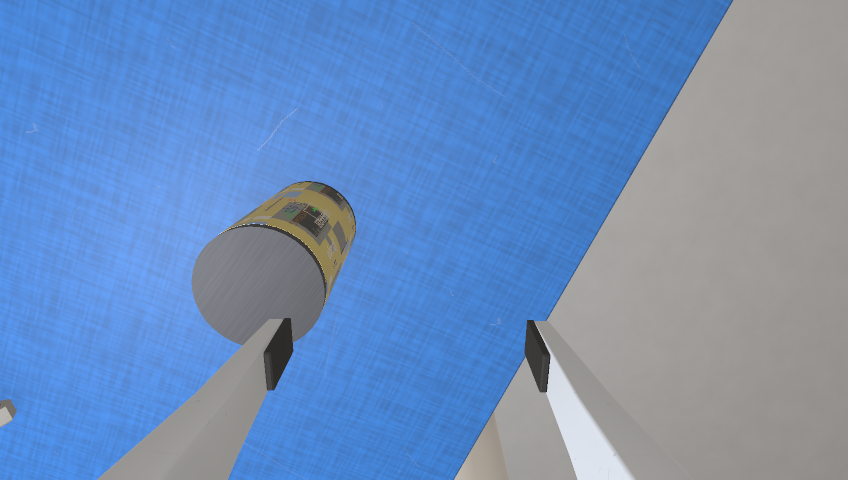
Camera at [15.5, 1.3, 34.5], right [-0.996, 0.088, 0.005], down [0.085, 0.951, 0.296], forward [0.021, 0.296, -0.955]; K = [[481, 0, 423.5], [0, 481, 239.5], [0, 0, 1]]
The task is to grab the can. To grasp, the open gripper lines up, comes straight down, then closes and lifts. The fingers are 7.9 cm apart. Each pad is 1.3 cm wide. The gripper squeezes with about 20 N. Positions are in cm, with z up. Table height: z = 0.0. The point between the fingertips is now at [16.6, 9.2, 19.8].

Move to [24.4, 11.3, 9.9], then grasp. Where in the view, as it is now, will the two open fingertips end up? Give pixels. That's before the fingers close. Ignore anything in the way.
[203, 293] and [347, 294]

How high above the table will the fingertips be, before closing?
9.9 cm

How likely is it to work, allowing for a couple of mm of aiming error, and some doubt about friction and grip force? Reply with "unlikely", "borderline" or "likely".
likely

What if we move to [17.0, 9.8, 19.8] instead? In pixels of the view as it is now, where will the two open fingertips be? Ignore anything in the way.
[284, 350] and [514, 352]

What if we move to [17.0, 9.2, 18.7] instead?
[290, 322] and [508, 324]
